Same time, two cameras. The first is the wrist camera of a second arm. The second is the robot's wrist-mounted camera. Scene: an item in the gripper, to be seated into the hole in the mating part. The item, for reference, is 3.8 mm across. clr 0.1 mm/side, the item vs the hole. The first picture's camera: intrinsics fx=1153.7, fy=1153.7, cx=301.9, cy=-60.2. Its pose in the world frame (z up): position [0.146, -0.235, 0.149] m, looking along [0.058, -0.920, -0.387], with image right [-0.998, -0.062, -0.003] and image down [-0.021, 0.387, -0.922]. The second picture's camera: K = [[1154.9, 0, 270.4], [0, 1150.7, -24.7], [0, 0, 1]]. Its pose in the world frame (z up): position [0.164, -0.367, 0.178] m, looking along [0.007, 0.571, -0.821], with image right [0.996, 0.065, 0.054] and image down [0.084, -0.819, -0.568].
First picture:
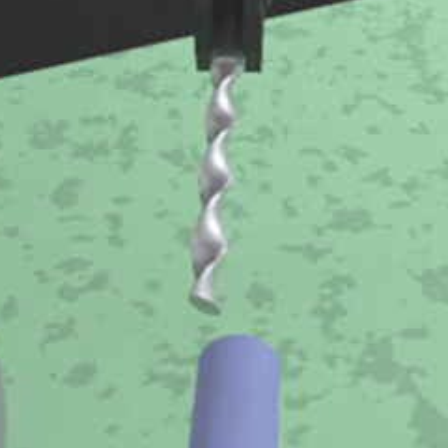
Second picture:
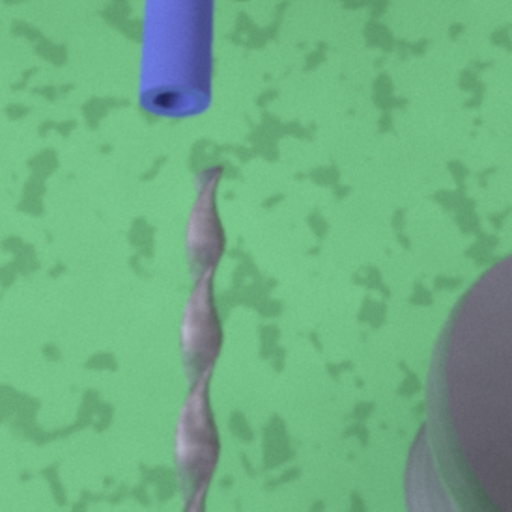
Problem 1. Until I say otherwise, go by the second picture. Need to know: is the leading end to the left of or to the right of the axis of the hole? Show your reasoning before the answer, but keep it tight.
Leading end at [208, 174], hole at [174, 101]
Gap along the axis ≈ 7.8 mm
Pushed straight in, it lands at [210, 100]
Its miss has a component of 35.7 px right
Scale that way ≈ 10.06 px/mm
Offset = 35.7 / 10.06 = 3.5 mm
Final answer: right

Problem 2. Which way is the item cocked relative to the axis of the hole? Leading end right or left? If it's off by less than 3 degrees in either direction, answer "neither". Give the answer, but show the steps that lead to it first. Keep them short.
Leading end at [208, 174]
20 mm back along its center line: [199, 374]
If it were straight, that would be at [201, 389]
The difference has a component of 2.7 px left
At about 11.74 px/mm, that's 2.7 / 11.74 = 0.2 mm
Its rear end leans asin(0.2 / 20) = 1° that way, so its leading end points right
Final answer: neither

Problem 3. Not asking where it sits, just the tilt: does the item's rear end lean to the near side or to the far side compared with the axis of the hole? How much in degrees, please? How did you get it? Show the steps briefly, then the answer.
If it were straight, the item would be seen about 67° from end-on
It's seen about 56° from end-on
Its rear end leans 67 - 56 = 11° to the near side, so its leading end points to the far side
Final answer: 11 degrees to the near side

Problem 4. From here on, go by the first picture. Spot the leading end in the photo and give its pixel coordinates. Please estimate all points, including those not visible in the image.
[204, 305]

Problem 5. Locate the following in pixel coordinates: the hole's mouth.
[238, 367]

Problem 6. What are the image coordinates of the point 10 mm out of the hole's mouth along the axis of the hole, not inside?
[243, 293]

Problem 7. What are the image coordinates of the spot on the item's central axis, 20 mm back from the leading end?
[218, 158]

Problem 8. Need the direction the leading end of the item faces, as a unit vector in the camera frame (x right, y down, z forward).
[0.00, 0.52, -0.85]

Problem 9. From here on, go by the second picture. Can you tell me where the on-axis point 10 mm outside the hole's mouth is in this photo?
[170, 196]

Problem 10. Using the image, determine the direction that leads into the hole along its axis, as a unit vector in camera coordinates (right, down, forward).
[0.00, -0.84, 0.54]

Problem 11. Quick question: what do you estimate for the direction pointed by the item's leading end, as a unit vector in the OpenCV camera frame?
[0.00, -0.72, 0.69]

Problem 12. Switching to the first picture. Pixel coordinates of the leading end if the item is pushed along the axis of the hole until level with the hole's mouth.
[197, 363]
